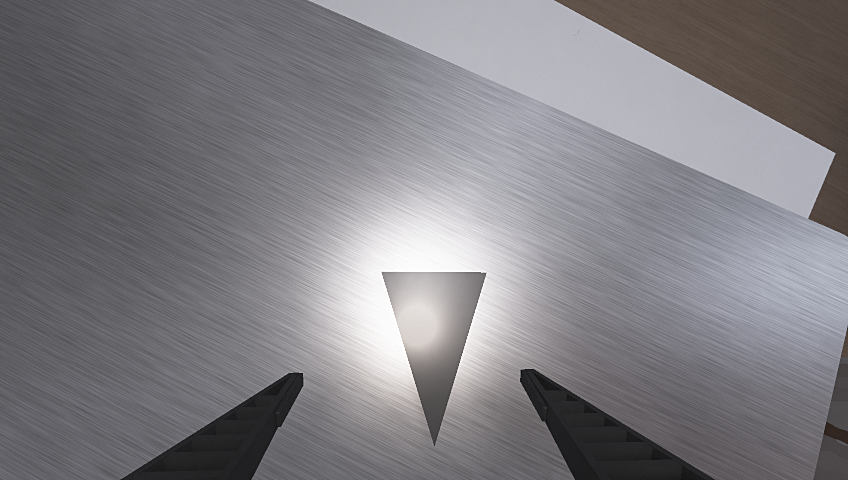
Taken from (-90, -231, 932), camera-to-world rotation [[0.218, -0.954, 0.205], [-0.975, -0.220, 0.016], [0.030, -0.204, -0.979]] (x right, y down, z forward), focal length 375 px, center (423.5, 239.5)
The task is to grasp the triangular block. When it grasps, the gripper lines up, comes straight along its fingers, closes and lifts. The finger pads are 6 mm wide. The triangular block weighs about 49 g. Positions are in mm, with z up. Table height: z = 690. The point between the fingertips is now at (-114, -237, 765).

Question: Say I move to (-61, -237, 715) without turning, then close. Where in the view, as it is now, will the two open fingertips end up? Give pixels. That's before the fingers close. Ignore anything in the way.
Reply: (355, 270) and (511, 269)

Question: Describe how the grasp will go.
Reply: The fingers miss it, and close on air.

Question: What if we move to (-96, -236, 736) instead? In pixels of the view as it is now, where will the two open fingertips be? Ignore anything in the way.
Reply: (327, 333) and (507, 330)

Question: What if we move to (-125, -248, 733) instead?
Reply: (338, 396) and (520, 393)

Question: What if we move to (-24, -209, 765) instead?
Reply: (300, 166) and (494, 166)

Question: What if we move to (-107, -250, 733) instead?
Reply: (350, 360) and (529, 358)
